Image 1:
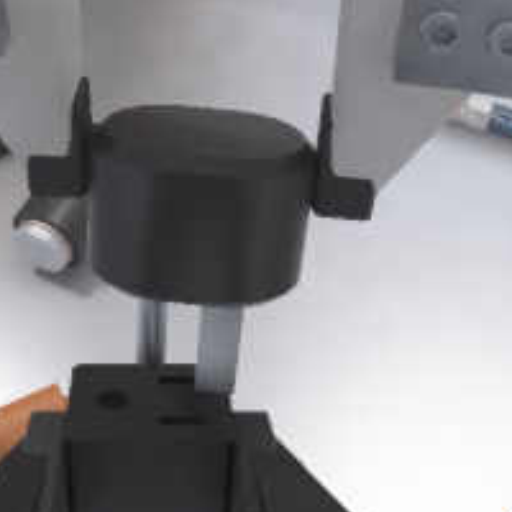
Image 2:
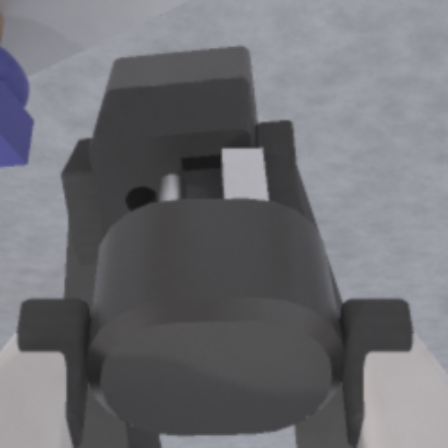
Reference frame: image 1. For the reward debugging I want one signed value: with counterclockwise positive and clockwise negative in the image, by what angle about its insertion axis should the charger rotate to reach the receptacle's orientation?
7°

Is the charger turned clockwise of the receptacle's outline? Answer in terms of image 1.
Yes.

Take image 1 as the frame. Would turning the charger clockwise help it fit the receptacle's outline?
No.

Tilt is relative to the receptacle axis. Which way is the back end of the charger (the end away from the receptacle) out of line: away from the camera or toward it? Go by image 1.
Toward it

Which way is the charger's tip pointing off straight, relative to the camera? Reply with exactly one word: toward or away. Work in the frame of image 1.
away

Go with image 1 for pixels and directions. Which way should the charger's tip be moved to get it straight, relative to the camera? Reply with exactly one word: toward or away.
toward

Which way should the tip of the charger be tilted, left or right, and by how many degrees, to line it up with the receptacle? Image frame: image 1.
Right, 3 degrees

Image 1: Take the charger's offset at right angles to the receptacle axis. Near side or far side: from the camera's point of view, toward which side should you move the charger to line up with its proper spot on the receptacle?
Near side

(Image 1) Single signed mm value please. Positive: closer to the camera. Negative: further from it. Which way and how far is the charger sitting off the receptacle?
-4.6

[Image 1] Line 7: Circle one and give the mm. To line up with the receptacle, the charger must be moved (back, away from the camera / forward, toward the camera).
Forward, toward the camera, 4.6 mm

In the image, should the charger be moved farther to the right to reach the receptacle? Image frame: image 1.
No
